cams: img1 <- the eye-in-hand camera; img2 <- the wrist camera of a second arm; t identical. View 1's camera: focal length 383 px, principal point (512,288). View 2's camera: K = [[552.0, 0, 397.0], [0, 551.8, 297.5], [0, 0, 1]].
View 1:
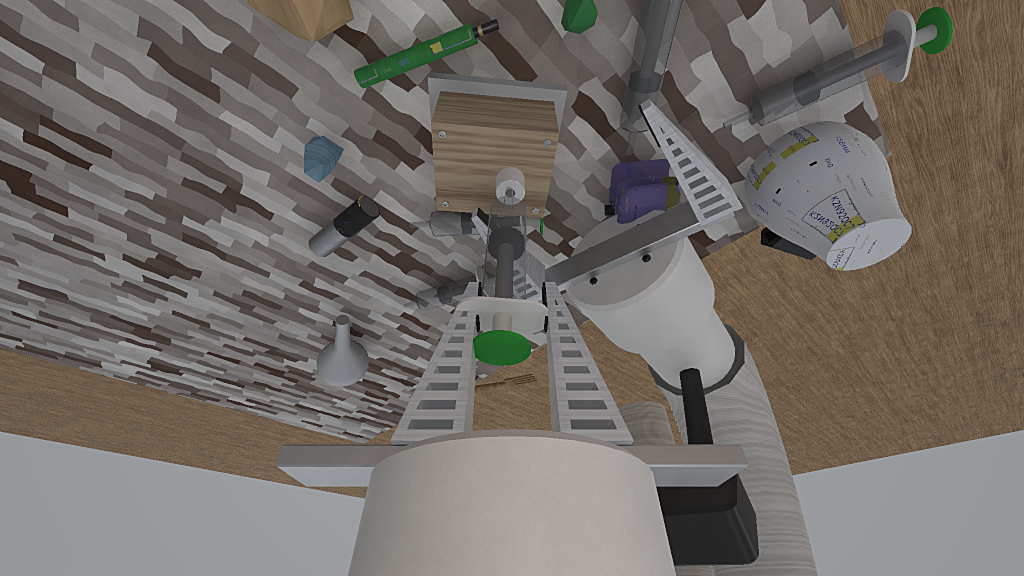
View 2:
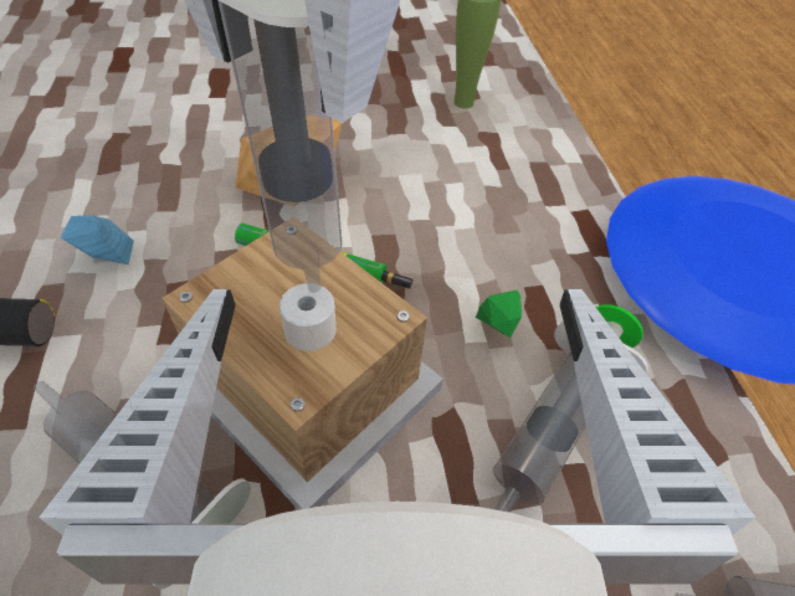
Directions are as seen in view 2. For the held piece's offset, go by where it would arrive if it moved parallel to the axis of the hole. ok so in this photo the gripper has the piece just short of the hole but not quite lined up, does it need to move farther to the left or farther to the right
farther to the left

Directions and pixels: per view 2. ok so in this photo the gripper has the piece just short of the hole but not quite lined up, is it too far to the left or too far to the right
too far to the right

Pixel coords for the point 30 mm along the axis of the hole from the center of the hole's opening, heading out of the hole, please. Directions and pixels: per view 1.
(510,228)

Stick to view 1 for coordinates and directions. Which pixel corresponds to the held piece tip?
(509,189)

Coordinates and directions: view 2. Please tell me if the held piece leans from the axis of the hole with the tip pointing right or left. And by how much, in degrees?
right, 1°

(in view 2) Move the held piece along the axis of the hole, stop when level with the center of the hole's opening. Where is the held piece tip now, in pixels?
(315,293)

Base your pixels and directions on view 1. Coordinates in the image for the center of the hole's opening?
(510,193)

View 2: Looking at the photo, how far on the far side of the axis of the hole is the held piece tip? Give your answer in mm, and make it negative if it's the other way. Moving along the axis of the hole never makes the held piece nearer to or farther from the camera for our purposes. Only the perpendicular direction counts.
3

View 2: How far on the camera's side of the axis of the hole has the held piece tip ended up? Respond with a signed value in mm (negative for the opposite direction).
-3

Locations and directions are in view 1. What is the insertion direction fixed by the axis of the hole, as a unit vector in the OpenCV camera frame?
[0.00, -0.75, 0.66]

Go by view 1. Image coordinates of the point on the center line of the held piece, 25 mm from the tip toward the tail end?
(507,219)

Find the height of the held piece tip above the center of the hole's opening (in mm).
3 mm

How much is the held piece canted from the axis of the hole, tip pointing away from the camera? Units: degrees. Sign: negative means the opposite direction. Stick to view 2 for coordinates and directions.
-1

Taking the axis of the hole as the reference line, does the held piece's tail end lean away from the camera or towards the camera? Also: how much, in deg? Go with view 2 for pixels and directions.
away, 1°

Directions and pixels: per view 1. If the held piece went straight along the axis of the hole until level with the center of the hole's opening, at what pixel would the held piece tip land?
(509,186)

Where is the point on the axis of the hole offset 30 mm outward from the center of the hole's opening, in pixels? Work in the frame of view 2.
(296,229)

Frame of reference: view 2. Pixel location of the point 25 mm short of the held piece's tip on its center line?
(305,225)

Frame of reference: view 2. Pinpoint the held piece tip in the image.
(314,287)

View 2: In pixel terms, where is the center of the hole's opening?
(306,303)

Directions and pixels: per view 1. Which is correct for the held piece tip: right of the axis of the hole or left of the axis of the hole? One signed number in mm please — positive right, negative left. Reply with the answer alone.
-1

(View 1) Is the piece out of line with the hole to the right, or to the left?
left
